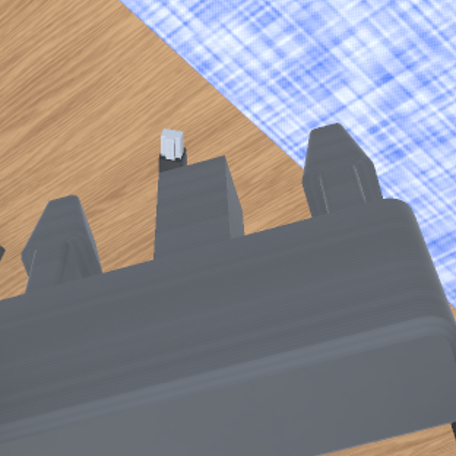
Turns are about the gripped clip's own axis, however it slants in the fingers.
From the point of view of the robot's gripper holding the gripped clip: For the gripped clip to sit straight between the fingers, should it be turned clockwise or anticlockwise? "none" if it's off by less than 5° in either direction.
Clockwise
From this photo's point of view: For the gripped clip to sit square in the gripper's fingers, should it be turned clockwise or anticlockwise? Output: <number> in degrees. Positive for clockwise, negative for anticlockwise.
+16.8
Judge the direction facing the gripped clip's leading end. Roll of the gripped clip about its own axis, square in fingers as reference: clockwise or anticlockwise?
Clockwise
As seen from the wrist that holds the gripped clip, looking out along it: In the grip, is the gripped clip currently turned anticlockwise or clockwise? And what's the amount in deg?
Anticlockwise, 16.8°
